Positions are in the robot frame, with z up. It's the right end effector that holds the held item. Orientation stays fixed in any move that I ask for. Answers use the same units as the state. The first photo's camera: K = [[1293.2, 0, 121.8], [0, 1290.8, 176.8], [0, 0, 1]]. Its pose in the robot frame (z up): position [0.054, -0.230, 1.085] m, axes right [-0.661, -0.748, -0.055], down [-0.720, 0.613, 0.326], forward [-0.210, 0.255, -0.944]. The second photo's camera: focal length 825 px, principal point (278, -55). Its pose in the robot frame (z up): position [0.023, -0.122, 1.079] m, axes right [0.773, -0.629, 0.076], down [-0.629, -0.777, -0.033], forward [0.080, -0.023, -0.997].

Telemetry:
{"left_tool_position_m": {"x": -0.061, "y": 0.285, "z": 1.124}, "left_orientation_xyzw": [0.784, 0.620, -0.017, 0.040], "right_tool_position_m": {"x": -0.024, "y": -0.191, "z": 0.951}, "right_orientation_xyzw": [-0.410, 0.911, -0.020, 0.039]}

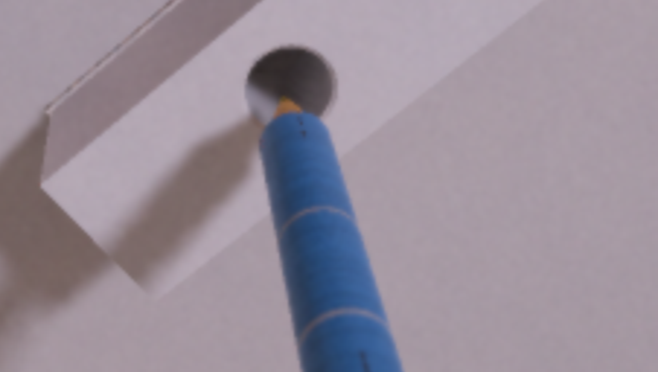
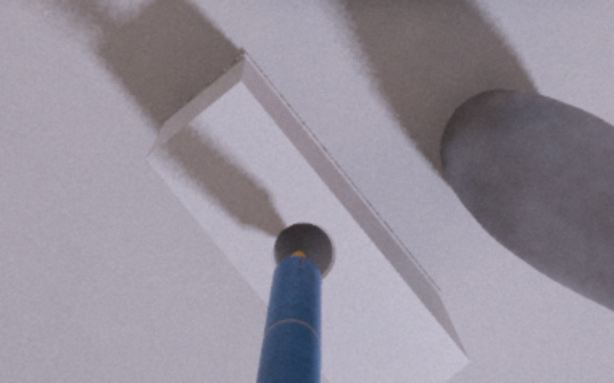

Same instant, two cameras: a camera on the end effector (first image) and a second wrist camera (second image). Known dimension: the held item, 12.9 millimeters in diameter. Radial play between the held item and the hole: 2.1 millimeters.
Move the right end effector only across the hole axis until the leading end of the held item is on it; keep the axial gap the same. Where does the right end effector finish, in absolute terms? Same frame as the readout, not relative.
{"x": -0.024, "y": -0.193, "z": 0.951}
